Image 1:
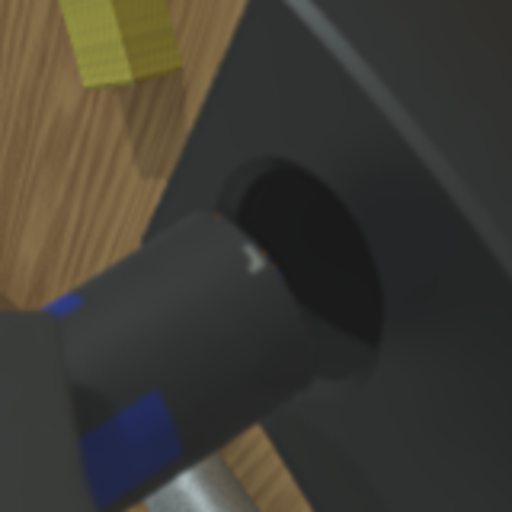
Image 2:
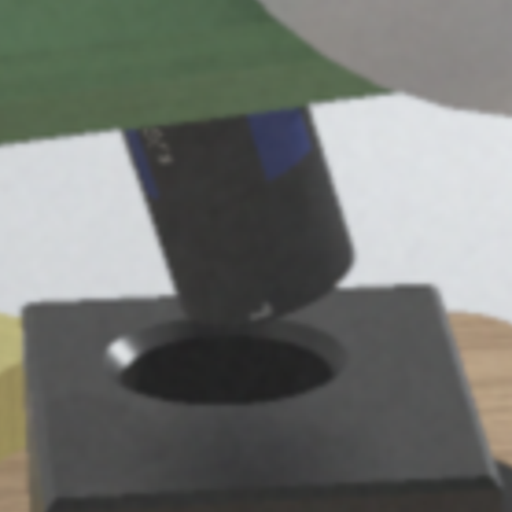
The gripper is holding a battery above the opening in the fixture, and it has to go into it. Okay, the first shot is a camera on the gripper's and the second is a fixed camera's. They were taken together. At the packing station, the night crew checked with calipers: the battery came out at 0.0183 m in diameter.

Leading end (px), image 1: [250, 301]
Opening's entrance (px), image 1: [293, 280]
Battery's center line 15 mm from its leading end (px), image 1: [114, 390]
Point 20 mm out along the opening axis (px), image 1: [126, 347]
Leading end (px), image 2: [268, 280]
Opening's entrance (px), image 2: [225, 359]
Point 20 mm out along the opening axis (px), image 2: [220, 170]
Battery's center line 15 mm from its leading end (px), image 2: [225, 148]
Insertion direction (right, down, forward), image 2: [-0.01, 0.91, 0.42]
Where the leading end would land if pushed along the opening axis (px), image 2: [270, 365]
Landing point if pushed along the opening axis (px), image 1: [322, 272]
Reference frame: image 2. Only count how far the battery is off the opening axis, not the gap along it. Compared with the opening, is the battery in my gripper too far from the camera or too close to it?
It's too close to the camera.
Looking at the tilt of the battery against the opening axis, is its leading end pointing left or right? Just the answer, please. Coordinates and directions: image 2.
Right
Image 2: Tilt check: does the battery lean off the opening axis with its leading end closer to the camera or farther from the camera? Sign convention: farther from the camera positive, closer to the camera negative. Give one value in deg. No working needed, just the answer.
6
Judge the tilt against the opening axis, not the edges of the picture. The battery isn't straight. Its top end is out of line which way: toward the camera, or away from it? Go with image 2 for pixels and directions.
toward
